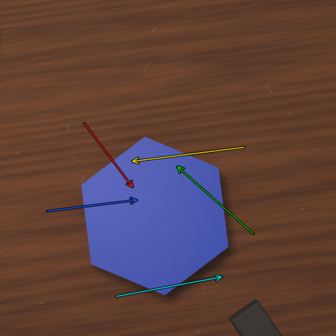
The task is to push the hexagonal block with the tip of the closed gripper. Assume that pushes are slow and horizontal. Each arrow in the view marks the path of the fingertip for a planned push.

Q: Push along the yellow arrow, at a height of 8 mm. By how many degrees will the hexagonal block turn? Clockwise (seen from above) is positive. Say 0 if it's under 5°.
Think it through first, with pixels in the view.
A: The push goes from [243, 147] to [132, 161].
In the view, it goes mostly left.
The center of mass is at [154, 215].
The push's line passes above the center of mass.
Pushing left, above the center of mass, turns it counterclockwise.
Answer: -21
